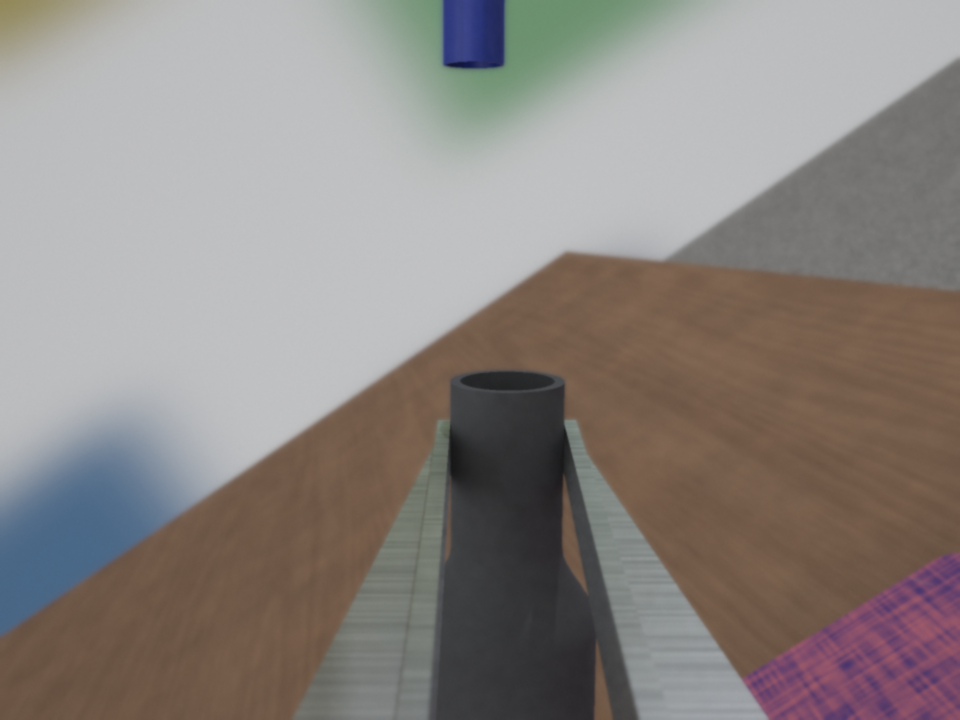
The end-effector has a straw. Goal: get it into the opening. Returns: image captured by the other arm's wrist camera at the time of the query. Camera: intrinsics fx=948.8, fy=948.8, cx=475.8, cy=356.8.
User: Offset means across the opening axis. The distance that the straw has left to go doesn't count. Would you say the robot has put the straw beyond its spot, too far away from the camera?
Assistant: Yes
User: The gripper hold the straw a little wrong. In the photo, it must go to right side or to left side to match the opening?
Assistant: Right side
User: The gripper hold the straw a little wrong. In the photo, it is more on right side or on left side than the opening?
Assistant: Left side
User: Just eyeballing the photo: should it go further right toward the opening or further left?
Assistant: It should go further right.
